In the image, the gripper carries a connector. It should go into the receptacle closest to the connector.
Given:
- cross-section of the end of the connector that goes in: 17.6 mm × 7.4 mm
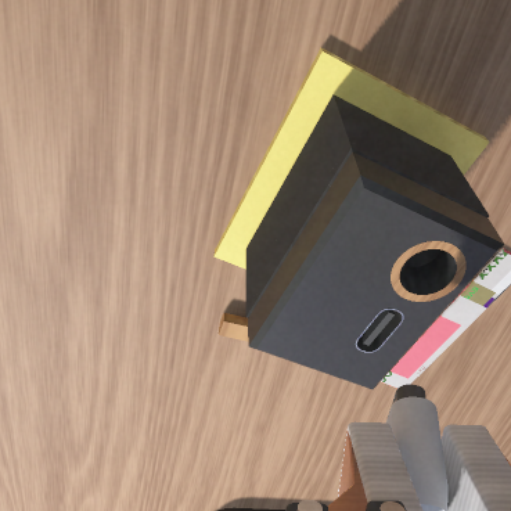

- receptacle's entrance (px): (379, 331)
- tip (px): (405, 405)
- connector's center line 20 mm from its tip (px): (411, 470)
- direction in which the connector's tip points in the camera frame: [0.12, -0.67, 0.73]
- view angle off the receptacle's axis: 43°
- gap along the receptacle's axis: 30.5 mm
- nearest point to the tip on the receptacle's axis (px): (399, 407)
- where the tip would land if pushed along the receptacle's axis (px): (384, 329)
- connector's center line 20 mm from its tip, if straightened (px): (423, 469)
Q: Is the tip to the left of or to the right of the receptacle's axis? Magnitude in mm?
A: right, 1.6 mm
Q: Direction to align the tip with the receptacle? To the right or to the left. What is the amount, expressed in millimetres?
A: left, 1.6 mm
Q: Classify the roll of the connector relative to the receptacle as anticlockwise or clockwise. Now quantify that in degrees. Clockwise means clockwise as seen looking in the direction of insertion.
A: anticlockwise, 24°
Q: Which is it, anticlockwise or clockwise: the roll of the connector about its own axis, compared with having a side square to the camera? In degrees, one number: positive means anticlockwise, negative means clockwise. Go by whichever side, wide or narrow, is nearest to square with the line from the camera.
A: -16
